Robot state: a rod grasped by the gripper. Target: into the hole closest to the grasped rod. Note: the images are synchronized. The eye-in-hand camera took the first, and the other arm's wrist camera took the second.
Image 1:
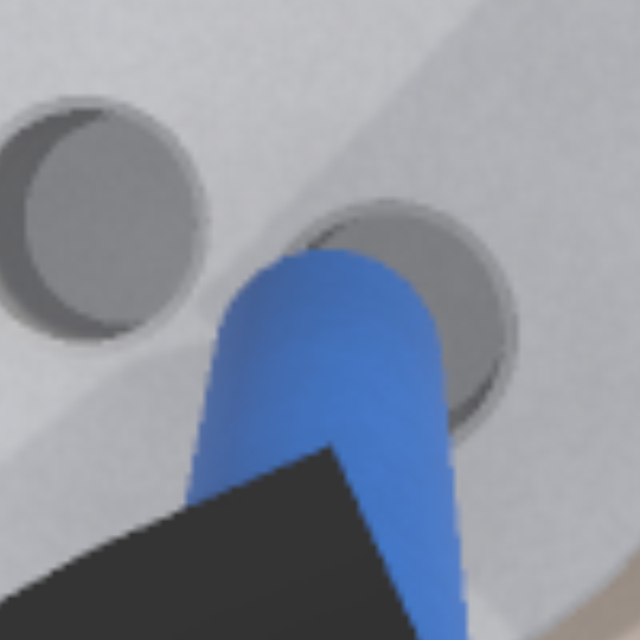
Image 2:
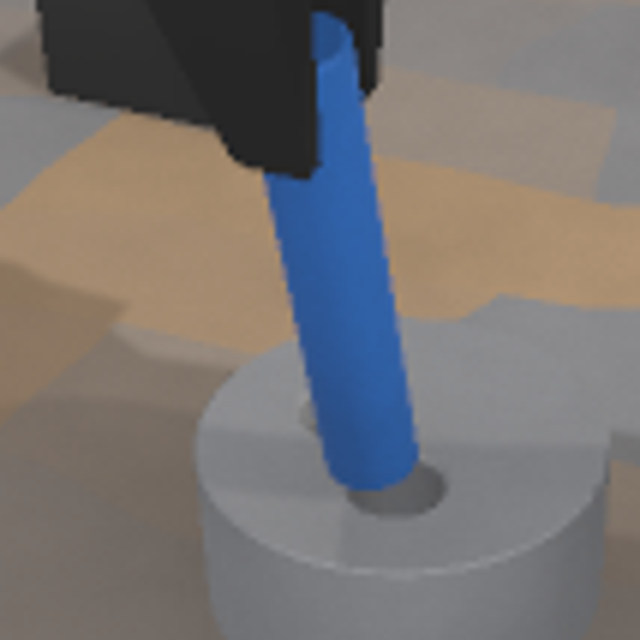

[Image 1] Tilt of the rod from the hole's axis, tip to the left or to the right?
Left
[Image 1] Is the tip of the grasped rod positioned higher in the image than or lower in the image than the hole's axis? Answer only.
Lower
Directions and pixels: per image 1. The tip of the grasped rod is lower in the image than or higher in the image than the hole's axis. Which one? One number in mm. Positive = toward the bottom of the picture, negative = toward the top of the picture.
1.5
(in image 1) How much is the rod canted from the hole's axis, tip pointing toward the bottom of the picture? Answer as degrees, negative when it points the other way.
-10.0
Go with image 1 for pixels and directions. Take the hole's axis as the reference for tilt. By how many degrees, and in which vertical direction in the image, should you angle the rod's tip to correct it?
10.0° down
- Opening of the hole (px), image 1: (387, 331)
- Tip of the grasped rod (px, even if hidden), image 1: (327, 360)
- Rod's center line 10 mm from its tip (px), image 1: (325, 404)
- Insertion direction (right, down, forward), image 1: [0.09, 0.17, 0.98]
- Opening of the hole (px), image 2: (396, 483)
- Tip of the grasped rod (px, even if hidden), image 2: (372, 459)
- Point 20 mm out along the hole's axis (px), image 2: (394, 364)
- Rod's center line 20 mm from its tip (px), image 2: (352, 354)
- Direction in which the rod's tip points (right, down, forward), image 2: [0.06, 0.65, 0.76]
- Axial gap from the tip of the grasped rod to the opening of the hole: 3.0 mm
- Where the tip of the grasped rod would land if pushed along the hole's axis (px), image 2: (372, 476)
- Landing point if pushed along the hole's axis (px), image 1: (330, 357)
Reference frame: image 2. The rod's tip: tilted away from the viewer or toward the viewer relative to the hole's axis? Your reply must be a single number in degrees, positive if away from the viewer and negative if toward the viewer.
8.4
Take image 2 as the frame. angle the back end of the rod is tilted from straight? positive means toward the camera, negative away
+8.4°
